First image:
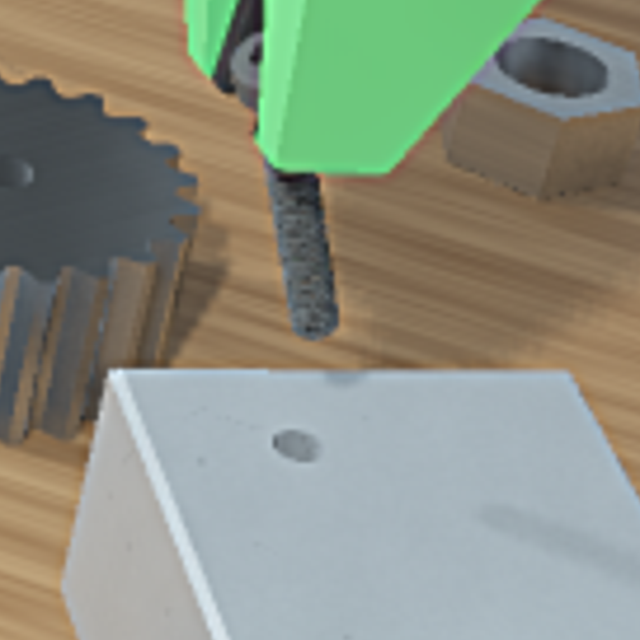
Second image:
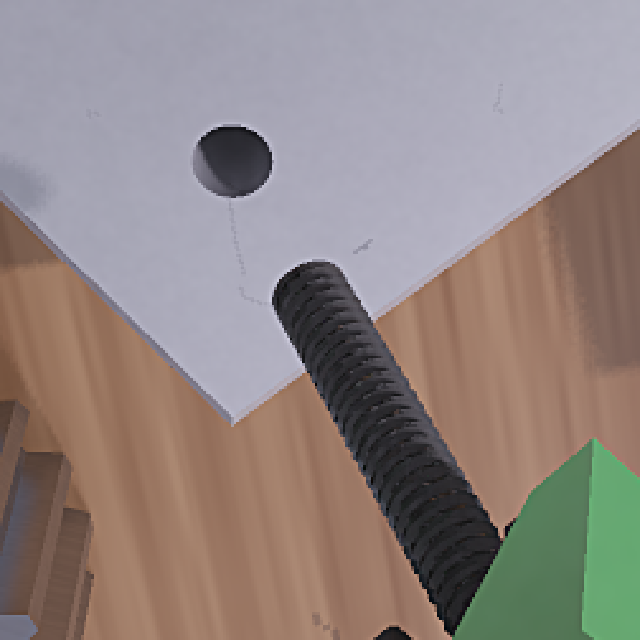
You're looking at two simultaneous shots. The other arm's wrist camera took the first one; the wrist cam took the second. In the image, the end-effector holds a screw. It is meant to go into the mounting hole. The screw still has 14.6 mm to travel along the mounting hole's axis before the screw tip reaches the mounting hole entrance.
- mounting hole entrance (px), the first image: (298, 446)
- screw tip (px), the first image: (315, 323)
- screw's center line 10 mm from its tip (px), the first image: (301, 237)
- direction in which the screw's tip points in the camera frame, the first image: [0.25, 0.57, 0.78]
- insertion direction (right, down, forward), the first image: [-0.10, 0.74, 0.67]
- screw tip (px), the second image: (307, 289)
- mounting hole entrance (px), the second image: (232, 161)
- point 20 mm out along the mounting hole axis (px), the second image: (212, 345)
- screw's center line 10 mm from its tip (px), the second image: (383, 424)
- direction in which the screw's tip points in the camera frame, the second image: [-0.41, -0.52, 0.75]
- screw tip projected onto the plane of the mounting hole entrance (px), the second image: (310, 162)
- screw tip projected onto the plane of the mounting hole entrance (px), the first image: (276, 469)

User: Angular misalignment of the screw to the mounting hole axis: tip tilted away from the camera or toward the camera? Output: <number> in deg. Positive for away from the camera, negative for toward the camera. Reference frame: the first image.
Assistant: 18

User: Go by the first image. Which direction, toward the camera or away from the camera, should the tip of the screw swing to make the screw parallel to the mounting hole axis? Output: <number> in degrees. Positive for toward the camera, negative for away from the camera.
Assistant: 18

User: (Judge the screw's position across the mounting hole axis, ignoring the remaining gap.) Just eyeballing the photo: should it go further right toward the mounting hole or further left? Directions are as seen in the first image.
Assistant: It should go further right.

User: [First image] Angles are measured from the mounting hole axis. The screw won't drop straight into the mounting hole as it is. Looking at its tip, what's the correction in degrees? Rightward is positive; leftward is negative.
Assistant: -16°

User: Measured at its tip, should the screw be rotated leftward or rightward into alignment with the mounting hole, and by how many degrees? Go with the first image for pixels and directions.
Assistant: Leftward, 16°

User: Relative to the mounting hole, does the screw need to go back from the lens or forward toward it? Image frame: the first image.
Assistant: Back from the lens, 4.2 mm.

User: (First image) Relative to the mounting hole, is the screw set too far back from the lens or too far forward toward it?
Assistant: Too far forward toward the lens, 4.2 mm.
